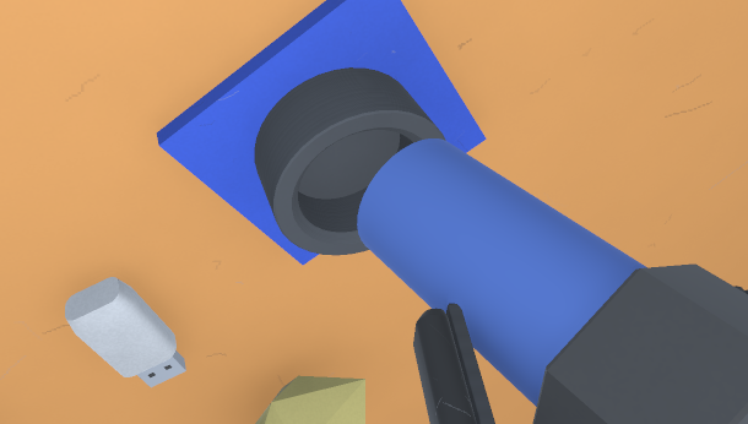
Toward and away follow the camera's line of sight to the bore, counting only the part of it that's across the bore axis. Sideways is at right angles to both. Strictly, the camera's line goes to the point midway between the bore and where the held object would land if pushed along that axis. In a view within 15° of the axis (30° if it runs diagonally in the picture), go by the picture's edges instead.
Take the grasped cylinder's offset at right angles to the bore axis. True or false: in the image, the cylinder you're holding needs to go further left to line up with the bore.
True
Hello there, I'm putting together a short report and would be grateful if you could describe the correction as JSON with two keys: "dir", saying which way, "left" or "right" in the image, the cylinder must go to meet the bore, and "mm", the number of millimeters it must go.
{"dir": "left", "mm": 7.1}
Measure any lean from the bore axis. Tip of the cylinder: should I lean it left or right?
Right.
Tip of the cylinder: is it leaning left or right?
Left.
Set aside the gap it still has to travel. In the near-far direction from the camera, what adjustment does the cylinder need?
Move it farther from the camera.
